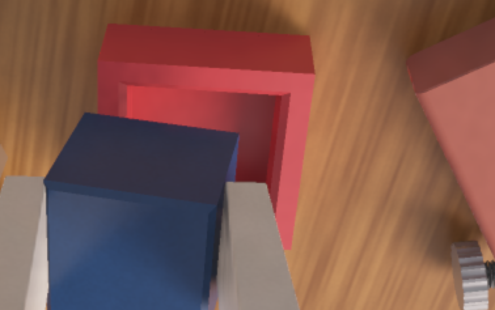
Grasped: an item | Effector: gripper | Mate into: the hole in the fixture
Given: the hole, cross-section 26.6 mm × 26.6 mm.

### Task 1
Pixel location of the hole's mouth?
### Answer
[199, 160]

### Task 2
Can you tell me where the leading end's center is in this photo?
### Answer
[159, 186]

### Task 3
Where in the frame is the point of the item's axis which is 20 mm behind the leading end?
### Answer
[132, 252]

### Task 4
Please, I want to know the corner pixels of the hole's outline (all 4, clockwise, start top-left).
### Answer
[126, 89], [282, 99], [266, 226], [123, 216]

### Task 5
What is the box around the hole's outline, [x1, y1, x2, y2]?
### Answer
[123, 89, 282, 226]

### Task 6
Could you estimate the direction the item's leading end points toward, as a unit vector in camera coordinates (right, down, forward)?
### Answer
[0.22, -0.52, 0.83]

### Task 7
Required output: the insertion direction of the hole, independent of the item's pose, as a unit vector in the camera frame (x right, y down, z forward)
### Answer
[0.07, -0.55, 0.83]

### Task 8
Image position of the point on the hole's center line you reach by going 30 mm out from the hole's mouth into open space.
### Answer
[192, 261]

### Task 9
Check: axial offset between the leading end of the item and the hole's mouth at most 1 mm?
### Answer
no

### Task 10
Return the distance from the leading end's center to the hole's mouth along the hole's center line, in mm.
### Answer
9.4 mm

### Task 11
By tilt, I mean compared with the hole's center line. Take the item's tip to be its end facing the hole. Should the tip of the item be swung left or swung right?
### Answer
It should be swung left.

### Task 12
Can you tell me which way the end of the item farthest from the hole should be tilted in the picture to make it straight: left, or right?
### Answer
Right

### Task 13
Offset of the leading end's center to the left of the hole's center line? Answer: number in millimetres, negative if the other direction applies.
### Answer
6.6

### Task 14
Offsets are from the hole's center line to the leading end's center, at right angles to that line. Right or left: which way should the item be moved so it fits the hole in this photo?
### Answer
right

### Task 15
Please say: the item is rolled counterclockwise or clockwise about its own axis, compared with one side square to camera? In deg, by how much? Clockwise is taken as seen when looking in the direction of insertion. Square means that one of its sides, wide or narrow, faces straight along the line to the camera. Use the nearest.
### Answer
counterclockwise, 16.8°
